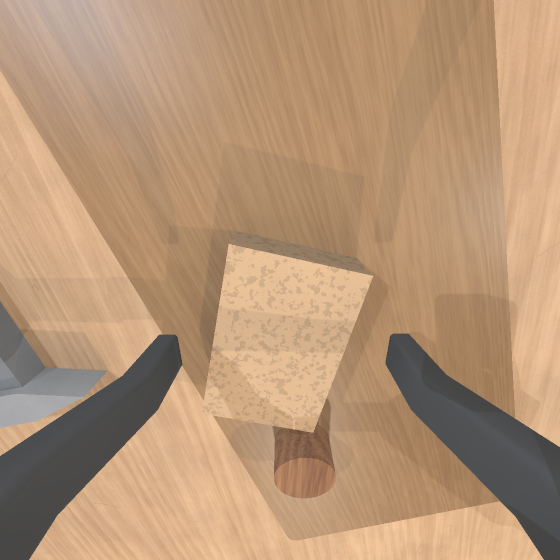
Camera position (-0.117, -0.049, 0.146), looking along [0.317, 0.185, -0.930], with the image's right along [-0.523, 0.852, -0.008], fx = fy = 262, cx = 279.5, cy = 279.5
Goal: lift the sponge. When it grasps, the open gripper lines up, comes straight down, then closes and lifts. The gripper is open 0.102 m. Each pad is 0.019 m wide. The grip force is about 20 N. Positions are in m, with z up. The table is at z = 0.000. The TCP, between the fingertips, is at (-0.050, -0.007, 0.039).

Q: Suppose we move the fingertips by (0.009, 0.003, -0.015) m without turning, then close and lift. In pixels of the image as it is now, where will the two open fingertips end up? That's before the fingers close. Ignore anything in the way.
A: (187, 347) and (370, 346)

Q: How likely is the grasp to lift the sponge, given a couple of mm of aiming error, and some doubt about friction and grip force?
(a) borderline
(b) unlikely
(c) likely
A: c
